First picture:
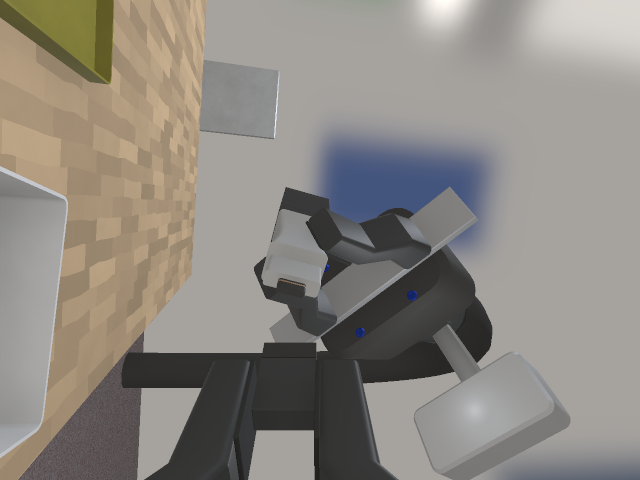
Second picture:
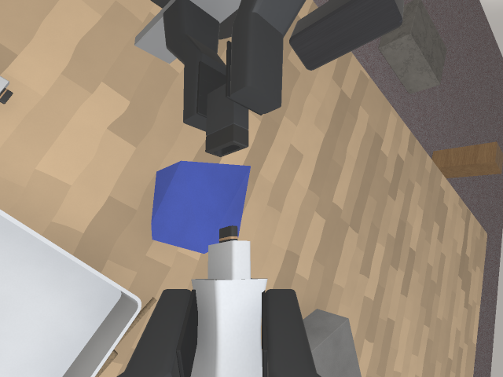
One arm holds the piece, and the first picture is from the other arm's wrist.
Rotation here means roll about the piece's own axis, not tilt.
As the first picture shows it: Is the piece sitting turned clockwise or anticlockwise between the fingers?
anticlockwise
